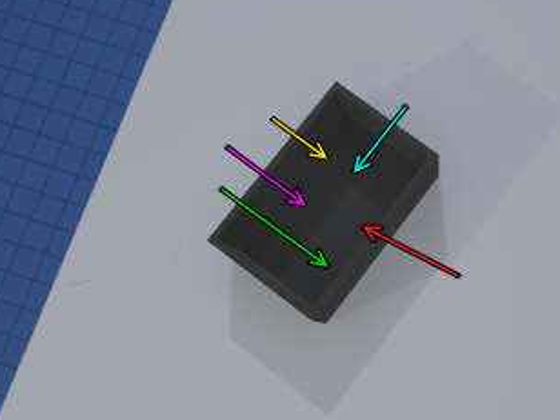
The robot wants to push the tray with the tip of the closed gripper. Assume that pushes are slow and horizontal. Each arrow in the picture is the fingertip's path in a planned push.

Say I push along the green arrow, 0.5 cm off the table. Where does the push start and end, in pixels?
From [221, 189] to [326, 265]

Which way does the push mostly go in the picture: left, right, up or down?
right

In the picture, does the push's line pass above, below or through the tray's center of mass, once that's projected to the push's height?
Below it

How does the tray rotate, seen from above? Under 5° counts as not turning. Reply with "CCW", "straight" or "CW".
CCW
